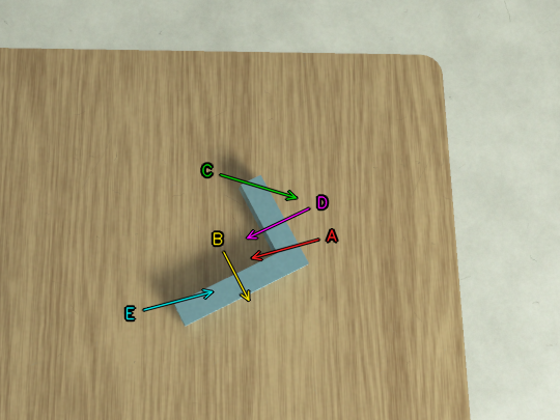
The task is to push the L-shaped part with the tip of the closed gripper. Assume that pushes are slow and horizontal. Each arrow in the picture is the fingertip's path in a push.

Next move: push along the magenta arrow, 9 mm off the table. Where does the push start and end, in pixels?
From [308, 208] to [247, 237]

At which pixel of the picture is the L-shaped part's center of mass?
[250, 259]

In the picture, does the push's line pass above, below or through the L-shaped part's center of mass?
Above it

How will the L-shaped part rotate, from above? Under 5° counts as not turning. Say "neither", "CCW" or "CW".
CCW
